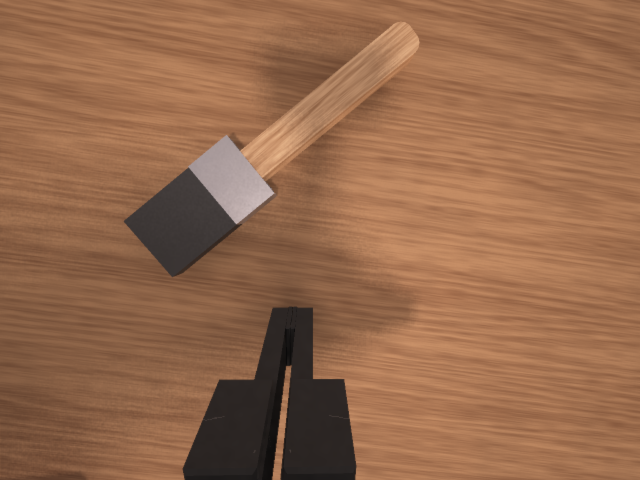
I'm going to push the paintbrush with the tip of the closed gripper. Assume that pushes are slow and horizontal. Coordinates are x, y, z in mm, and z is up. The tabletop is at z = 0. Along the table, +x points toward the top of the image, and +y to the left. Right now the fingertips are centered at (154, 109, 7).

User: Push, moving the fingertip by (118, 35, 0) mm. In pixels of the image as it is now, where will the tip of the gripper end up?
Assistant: (227, 108)

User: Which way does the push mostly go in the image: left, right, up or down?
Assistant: up

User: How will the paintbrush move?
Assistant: It slides, and turns clockwise by about 35° (seen from above).
